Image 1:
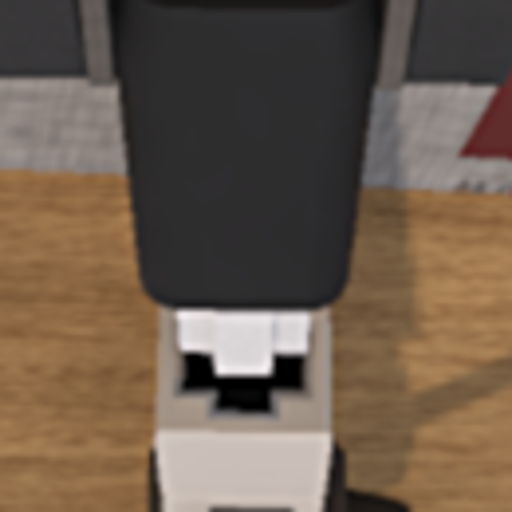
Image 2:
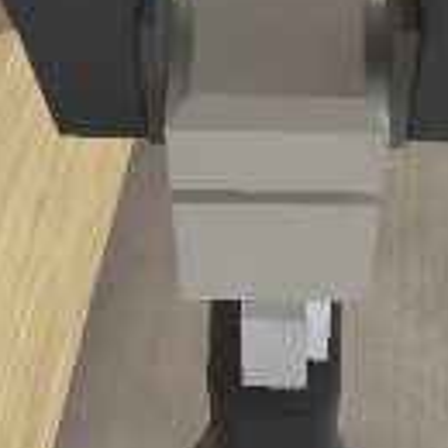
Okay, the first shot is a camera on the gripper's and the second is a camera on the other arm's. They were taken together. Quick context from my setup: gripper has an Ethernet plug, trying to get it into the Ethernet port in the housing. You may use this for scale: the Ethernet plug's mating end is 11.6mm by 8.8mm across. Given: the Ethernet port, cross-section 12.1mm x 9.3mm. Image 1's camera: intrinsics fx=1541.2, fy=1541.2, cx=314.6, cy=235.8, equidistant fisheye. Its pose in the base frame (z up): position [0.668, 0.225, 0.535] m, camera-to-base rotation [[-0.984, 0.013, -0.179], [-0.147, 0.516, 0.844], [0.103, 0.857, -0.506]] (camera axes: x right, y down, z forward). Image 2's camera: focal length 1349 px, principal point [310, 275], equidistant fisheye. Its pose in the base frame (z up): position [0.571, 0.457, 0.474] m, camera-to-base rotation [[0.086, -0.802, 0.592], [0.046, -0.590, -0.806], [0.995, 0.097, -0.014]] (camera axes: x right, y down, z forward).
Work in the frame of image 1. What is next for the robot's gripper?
It's lined up and straight, so slide it straight in.
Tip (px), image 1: [243, 321]
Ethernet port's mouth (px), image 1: [244, 359]
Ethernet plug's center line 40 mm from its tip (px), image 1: [246, 65]
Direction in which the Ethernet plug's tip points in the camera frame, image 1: [-0.04, 0.50, 0.86]
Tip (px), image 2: [275, 267]
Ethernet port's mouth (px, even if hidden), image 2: [275, 222]
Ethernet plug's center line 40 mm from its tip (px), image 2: [273, 432]
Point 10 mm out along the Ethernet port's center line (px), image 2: [274, 277]
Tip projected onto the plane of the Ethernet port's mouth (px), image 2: [276, 221]
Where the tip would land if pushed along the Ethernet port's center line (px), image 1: [243, 360]
